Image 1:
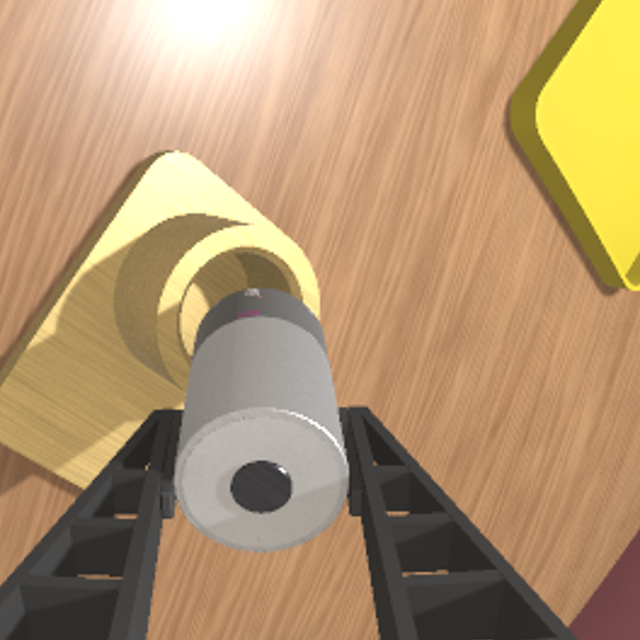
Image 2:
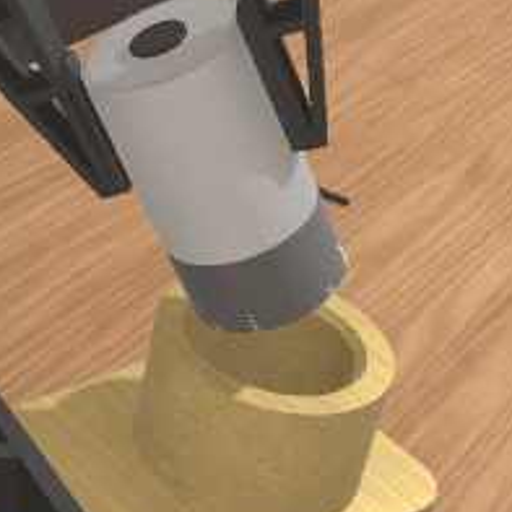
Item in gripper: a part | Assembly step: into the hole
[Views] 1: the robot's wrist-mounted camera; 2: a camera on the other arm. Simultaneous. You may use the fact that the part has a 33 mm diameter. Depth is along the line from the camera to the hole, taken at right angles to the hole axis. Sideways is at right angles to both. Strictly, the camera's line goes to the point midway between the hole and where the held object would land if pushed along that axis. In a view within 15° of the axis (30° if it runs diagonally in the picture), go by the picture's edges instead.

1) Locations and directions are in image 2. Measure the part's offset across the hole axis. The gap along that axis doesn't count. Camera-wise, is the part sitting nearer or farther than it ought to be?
nearer

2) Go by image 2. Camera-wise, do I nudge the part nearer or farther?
farther

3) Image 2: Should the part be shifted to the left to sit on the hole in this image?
No

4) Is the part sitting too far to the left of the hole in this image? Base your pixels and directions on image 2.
Yes

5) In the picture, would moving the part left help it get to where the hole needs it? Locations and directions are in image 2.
No

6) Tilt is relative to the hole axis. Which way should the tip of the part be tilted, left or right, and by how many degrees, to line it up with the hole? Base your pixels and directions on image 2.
Left, 29 degrees
